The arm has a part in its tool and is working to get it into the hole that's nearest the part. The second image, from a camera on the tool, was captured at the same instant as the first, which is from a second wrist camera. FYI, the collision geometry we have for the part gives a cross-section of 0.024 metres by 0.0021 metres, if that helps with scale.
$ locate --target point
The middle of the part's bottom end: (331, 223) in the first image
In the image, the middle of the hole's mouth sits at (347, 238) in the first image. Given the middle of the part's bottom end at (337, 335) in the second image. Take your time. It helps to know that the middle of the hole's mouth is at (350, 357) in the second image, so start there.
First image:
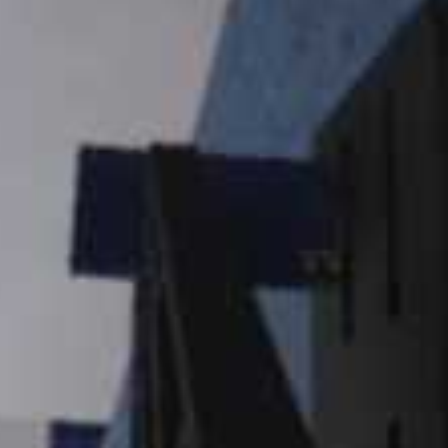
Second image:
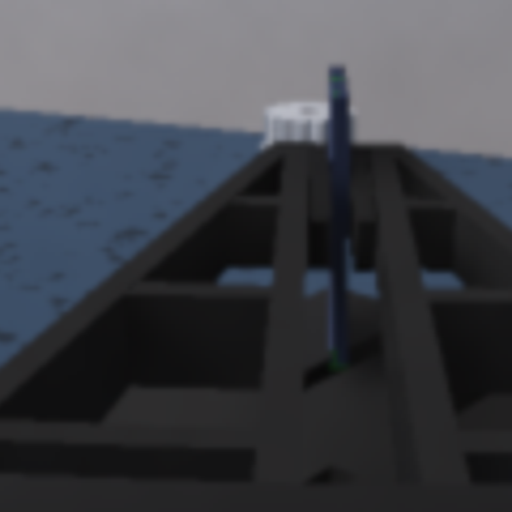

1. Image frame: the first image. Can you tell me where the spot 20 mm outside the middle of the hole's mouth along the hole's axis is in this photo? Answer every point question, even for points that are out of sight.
(183, 231)

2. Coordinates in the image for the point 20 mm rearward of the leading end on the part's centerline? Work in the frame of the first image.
(171, 213)

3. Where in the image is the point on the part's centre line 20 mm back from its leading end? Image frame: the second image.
(337, 178)

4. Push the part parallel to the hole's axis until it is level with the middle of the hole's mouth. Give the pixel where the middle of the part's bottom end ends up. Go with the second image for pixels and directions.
(337, 341)

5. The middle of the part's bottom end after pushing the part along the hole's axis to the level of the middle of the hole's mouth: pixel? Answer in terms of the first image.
(337, 223)

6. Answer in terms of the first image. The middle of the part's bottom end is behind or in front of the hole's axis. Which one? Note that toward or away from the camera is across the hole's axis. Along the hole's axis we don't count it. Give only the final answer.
behind

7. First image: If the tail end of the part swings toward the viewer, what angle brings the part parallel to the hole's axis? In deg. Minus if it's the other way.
3

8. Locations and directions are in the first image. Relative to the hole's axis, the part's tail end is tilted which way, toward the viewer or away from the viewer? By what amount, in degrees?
3 degrees away

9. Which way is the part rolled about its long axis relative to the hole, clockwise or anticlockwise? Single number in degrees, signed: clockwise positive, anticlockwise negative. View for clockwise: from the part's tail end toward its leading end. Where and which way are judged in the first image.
-38

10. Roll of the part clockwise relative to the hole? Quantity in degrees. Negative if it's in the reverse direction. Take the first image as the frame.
-38
